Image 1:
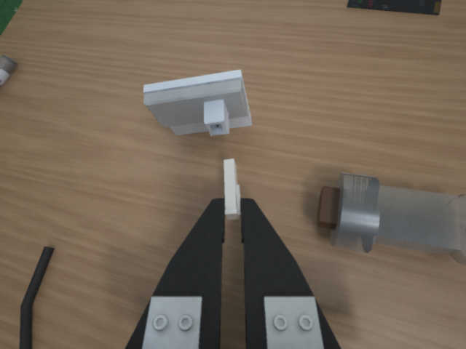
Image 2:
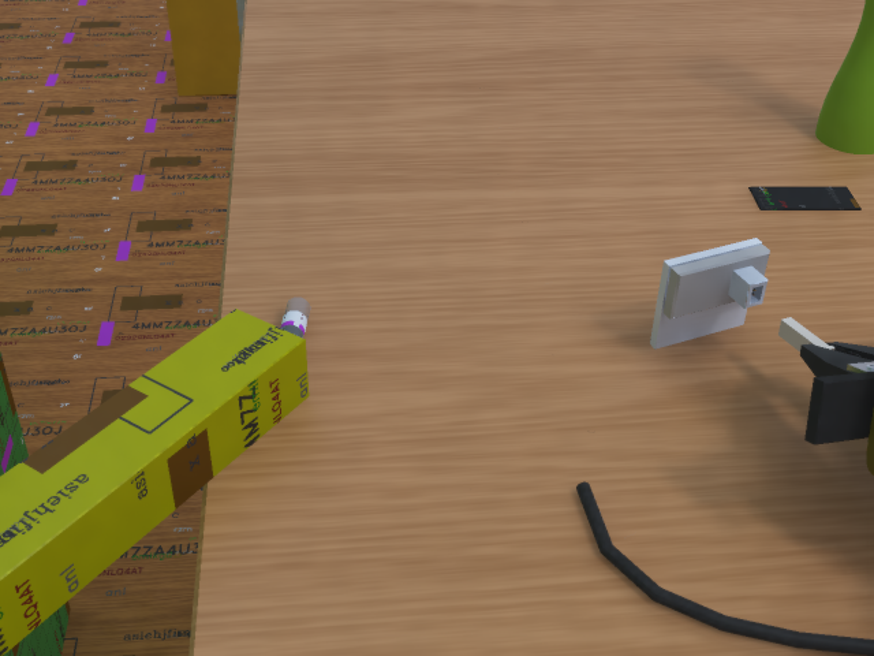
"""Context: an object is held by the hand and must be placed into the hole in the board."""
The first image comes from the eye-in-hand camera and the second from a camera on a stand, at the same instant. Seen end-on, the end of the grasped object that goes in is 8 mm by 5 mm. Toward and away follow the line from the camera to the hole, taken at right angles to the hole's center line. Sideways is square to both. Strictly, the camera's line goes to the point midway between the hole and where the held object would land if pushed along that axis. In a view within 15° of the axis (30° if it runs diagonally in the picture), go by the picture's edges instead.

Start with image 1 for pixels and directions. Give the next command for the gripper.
Tilt the object's tail end 4 degrees to the far side, pivoting on its leading end. Shift the object 6 mm left and 6 mm to the near side. Then push it straight in.

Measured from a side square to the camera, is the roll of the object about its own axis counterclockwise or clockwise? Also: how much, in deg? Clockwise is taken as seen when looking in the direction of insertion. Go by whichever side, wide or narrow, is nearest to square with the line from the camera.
Hard to tell from this view: somewhere between 16 degrees clockwise and 13 degrees counterclockwise. I'd look again from closer, or from another side.

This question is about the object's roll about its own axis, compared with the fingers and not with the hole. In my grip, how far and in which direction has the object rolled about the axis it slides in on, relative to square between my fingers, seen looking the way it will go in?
9° counterclockwise
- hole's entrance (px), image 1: (217, 128)
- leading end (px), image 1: (230, 162)
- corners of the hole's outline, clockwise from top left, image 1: (209, 125), (220, 123), (224, 132), (213, 133)
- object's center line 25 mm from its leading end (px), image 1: (232, 210)
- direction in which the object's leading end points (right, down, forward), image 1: [-0.04, -0.91, 0.42]
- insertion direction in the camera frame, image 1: [-0.05, -0.93, 0.35]
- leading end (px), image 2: (783, 325)
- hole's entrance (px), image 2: (756, 294)
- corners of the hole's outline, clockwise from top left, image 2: (753, 288), (763, 285), (759, 301), (749, 304)
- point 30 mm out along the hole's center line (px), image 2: (800, 333)
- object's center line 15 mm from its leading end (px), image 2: (806, 343)
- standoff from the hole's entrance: 16 mm
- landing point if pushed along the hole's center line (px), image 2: (761, 306)
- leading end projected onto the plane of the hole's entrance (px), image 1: (228, 134)

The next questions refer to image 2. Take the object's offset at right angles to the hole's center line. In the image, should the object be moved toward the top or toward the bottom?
Top

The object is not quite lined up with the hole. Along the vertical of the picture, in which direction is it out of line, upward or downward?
Downward
